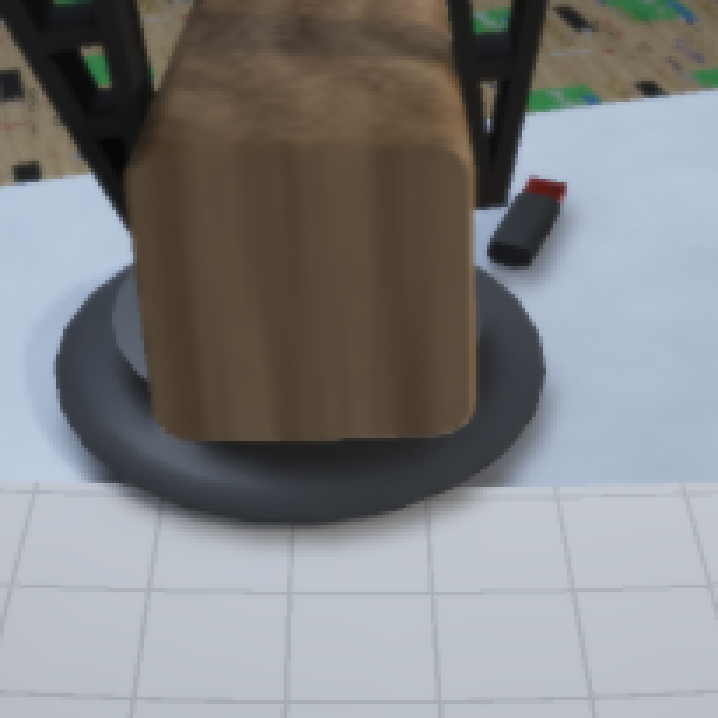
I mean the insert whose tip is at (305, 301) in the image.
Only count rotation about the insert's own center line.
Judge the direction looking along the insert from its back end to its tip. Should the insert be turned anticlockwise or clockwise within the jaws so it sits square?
Clockwise

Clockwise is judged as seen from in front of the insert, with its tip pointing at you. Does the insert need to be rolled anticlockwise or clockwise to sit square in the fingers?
Anticlockwise

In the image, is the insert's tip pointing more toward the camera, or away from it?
Toward

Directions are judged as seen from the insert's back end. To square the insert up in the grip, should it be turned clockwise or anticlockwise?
Clockwise

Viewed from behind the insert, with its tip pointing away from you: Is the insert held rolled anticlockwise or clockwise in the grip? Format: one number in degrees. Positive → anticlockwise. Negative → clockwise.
6.8
